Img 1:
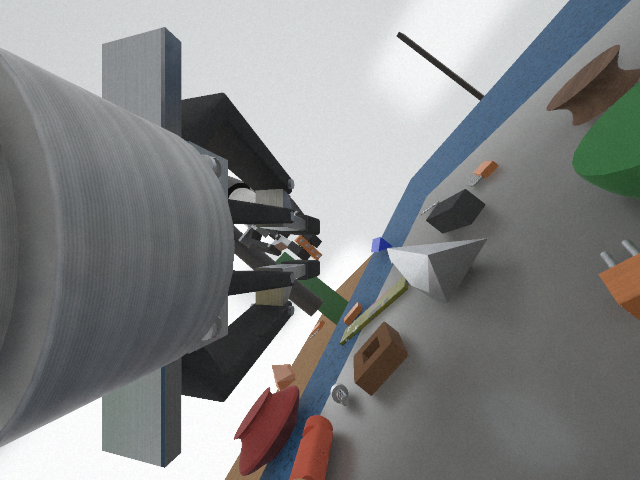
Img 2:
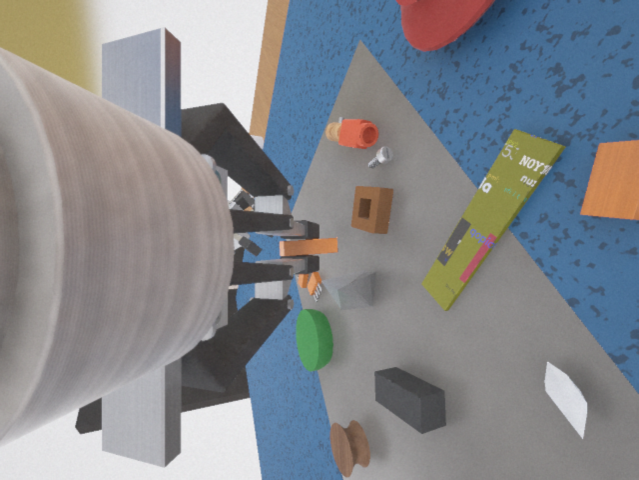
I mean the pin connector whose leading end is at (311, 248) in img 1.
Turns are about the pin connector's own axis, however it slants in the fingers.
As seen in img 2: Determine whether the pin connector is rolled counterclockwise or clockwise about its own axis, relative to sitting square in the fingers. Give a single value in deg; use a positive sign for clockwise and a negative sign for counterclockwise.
-4
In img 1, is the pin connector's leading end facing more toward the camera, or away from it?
toward
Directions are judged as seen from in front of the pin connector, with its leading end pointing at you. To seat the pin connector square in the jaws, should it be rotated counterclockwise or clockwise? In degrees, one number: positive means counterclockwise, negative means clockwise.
4
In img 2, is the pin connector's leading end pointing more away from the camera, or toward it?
away
